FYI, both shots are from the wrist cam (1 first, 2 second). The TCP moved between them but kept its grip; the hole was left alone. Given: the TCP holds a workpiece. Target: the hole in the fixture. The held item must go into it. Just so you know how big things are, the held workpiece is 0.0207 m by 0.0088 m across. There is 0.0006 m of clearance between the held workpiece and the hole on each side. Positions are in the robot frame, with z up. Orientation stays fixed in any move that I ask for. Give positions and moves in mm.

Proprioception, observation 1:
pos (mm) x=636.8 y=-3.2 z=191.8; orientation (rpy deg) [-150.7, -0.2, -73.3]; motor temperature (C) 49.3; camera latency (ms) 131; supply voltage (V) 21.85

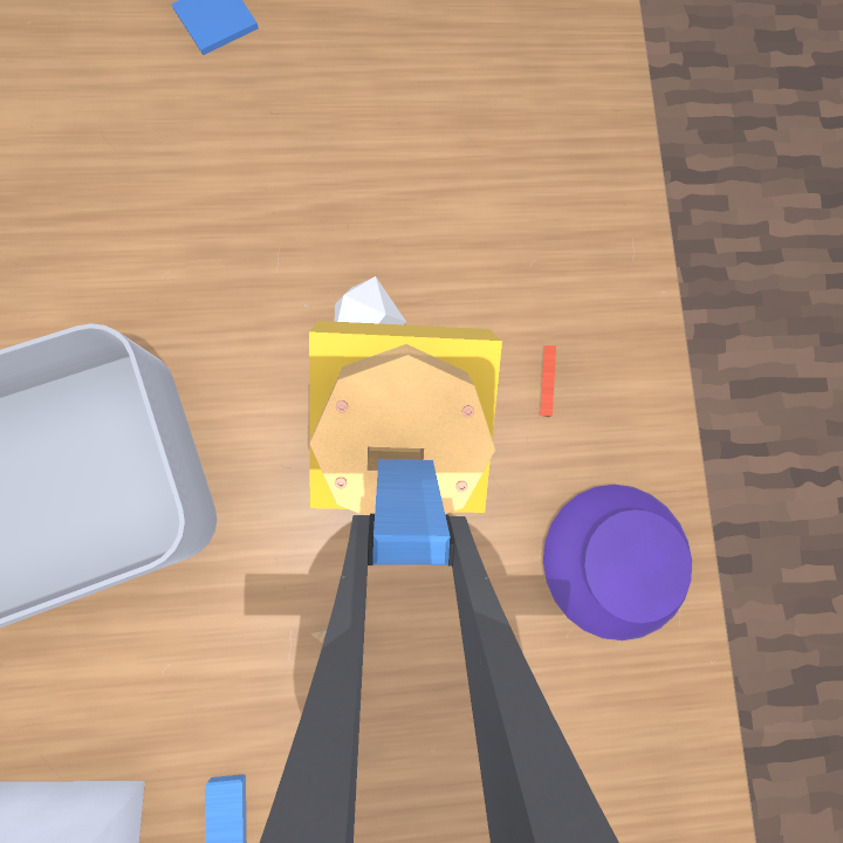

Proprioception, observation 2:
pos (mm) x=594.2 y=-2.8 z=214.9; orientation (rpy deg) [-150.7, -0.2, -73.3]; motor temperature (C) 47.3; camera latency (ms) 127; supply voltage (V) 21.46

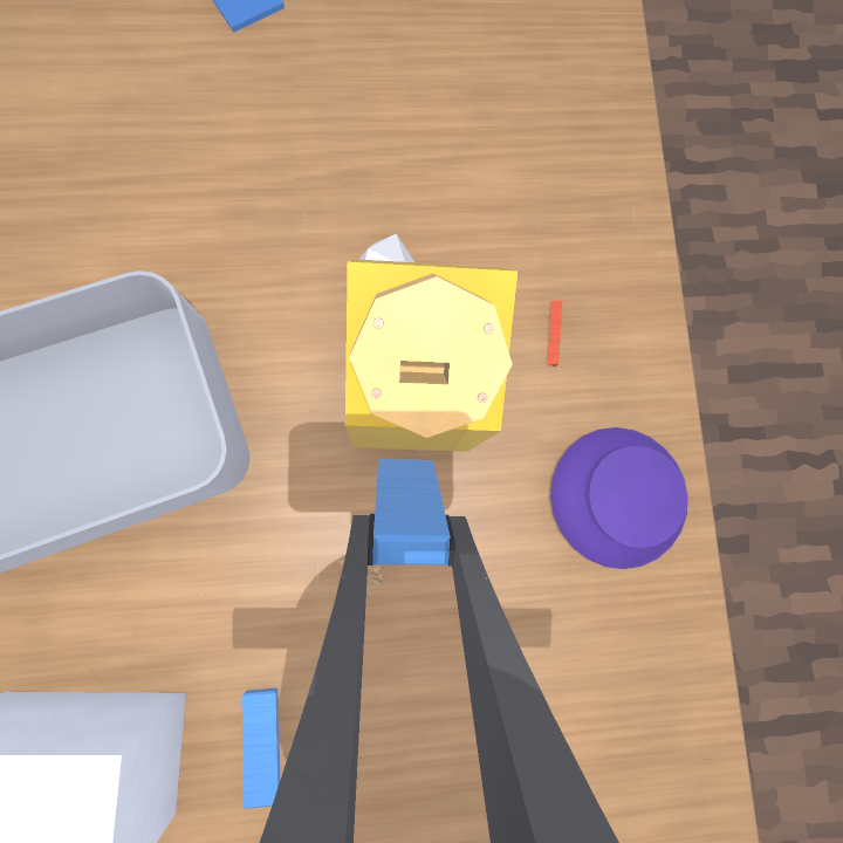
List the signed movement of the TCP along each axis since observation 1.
x=-42.6 y=0.4 z=23.1
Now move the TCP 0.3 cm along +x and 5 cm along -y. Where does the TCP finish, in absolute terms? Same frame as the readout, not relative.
x=597.2 y=-52.8 z=214.9
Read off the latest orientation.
[-150.7, -0.2, -73.3]
